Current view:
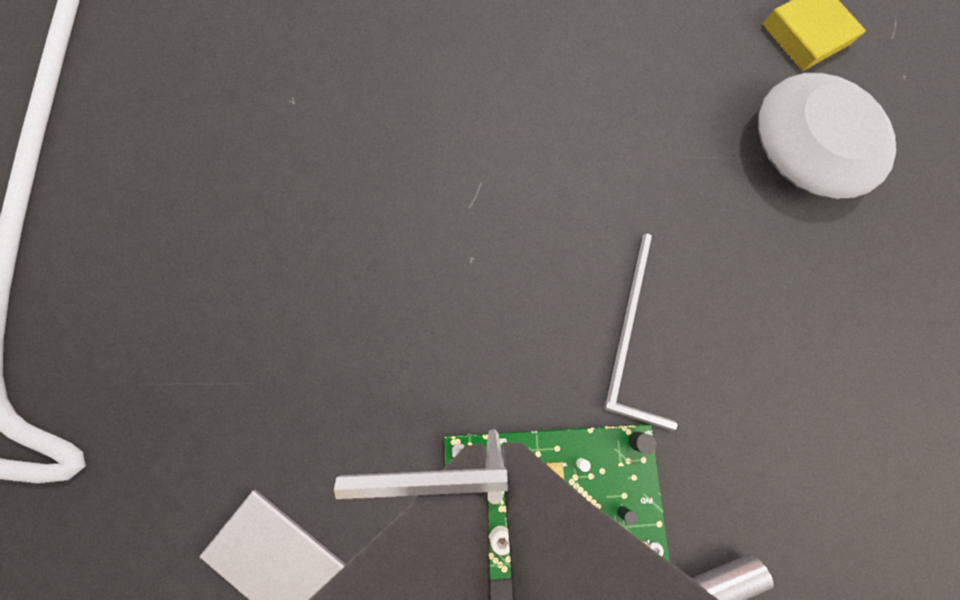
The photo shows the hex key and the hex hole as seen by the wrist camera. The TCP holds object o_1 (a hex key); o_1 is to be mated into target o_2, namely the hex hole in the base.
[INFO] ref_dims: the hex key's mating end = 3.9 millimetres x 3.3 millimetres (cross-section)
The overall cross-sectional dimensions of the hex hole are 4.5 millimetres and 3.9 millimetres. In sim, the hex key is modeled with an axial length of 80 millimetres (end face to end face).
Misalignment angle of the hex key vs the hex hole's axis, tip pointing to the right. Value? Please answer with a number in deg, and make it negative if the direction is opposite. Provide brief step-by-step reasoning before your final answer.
Tip at (493, 434)
50 mm back along its center line: (494, 455)
If it were straight, that would be at (513, 460)
The difference has a component of 19.2 px to the left
At about 4.1 px/mm, that's 19.2 / 4.1 = 4.7 mm
Its rear end leans asin(4.7 / 50) = 5° that way, so its tip points to the right
=> 5

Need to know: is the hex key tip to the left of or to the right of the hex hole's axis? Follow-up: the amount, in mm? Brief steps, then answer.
Tip at (493, 434), hex hole at (502, 543)
Gap along the axis ≈ 3.0 mm
Pushed straight in, it lands at (492, 433)
Its miss has a component of 9.0 px to the left
Scale that way ≈ 2.72 px/mm
Offset = 9.0 / 2.72 = 3.3 mm
=> 3.3 mm left

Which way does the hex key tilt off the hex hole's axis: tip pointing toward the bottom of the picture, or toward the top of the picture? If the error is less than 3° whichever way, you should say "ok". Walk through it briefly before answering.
Tip at (493, 434)
50 mm back along its center line: (494, 455)
If it were straight, that would be at (513, 460)
The difference has a component of 5.7 px toward the top of the picture
At about 4.39 px/mm, that's 5.7 / 4.39 = 1.3 mm
Its rear end leans asin(1.3 / 50) = 1° that way, so its tip points toward the bottom of the picture
=> ok

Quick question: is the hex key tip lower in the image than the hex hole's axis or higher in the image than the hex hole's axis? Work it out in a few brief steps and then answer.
Tip at (493, 434), hex hole at (502, 543)
Gap along the axis ≈ 3.0 mm
Pushed straight in, it lands at (492, 433)
Its miss has a component of 110.1 px toward the top of the picture
Scale that way ≈ 2.95 px/mm
Offset = 110.1 / 2.95 = 37.3 mm
=> Higher
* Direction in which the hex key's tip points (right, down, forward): [0.03, 0.24, 0.97]
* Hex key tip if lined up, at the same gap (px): (503, 546)
